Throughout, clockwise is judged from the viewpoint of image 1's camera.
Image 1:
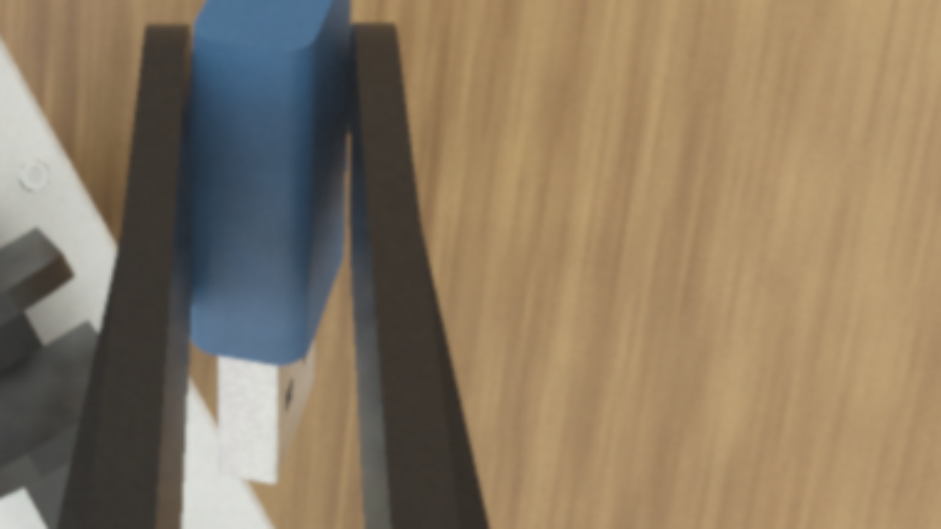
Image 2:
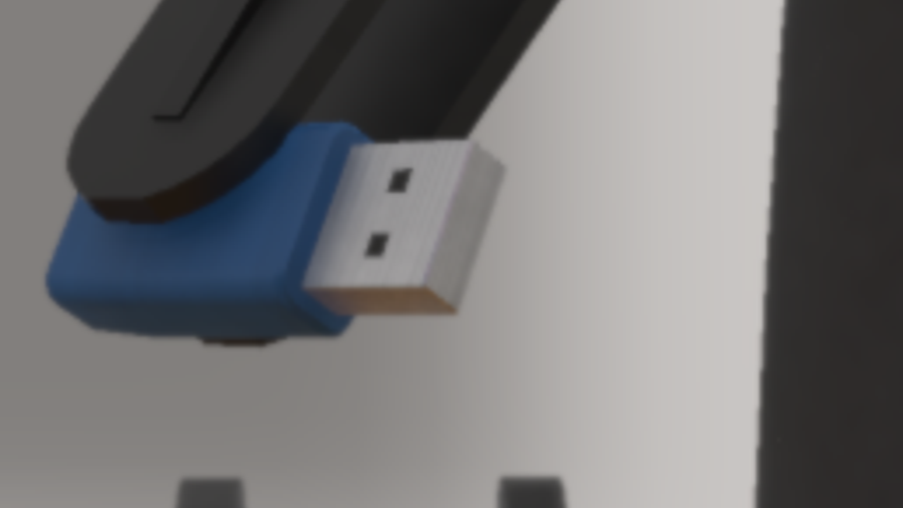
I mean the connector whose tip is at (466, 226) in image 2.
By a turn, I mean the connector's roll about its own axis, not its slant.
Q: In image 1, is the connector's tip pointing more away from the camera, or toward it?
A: Away
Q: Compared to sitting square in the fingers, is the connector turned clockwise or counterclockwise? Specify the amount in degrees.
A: 14 degrees clockwise
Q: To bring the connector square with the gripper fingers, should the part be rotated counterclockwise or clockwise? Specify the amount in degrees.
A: 14 degrees counterclockwise
